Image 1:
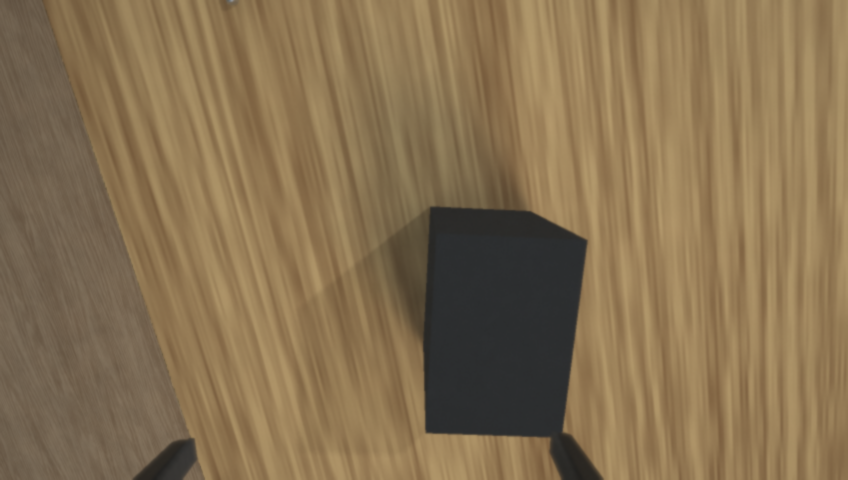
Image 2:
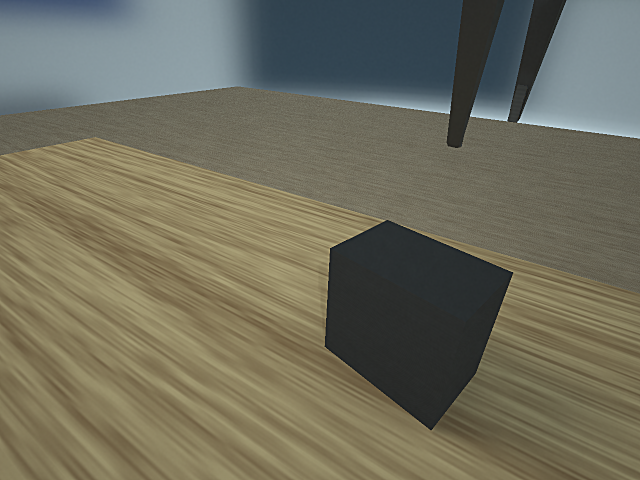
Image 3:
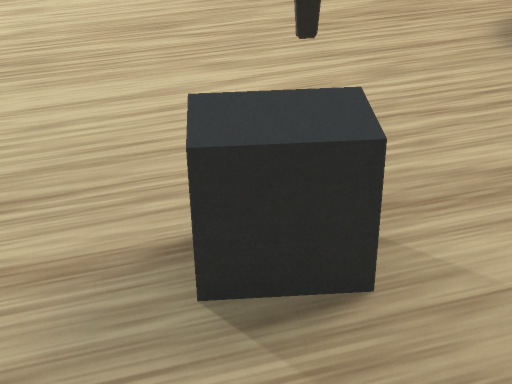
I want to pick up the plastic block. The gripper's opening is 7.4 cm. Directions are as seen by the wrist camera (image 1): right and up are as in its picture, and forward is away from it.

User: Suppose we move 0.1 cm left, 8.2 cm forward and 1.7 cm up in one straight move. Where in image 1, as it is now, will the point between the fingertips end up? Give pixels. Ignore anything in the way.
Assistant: (395, 303)

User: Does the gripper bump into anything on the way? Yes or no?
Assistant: Yes

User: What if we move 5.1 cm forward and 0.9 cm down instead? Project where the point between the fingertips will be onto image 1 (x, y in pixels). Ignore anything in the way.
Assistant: (392, 395)

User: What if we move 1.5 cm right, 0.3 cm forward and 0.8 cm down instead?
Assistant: (446, 474)

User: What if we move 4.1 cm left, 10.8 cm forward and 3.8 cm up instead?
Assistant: (313, 249)

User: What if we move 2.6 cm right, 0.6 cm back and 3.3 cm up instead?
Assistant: (505, 291)

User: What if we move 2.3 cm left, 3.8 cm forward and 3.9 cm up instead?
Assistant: (313, 253)

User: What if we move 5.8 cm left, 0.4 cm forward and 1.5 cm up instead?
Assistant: (112, 369)
